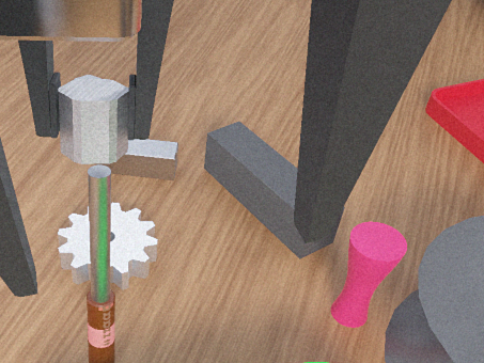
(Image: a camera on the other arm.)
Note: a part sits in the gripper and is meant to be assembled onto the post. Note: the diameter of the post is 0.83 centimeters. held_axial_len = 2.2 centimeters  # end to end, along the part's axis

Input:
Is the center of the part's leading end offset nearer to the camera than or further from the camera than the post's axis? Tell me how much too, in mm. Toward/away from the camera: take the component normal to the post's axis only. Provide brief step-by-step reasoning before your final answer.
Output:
Leading end at x=94, y=151, post at x=99, y=171
Gap along the axis ≈ 8.5 mm
Pushed straight on, it lands at x=94, y=171
Its miss has a component of 0.0 px nearer to the camera
Scale that way ≈ 1.58 px/mm
Offset = 0.0 / 1.58 = 0.0 mm
Answer: 0.0 mm

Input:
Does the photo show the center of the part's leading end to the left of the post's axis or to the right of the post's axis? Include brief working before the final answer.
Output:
Leading end at x=94, y=151, post at x=99, y=171
Gap along the axis ≈ 8.5 mm
Pushed straight on, it lands at x=94, y=171
Its miss has a component of 4.6 px to the left
Scale that way ≈ 2.83 px/mm
Offset = 4.6 / 2.83 = 1.6 mm
Answer: left

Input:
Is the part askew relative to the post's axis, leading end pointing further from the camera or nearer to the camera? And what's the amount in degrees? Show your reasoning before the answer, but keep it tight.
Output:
If it were straight, the part would be seen about 58° from end-on
It's seen about 66° from end-on
Its back end leans 66 - 58 = 8° further from the camera, so its leading end points nearer to the camera
Answer: nearer, 8°
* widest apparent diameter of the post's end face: 23 px
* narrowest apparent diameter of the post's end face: 13 px
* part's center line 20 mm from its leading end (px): x=93, y=94
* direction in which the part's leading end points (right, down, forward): [-0.02, 0.85, 0.53]
